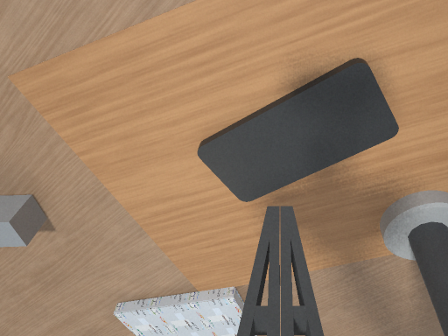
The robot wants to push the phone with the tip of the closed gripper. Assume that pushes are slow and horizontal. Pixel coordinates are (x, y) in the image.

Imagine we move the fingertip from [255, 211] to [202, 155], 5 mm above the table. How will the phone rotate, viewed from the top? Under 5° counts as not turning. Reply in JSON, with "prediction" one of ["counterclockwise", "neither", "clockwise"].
{"prediction": "clockwise"}
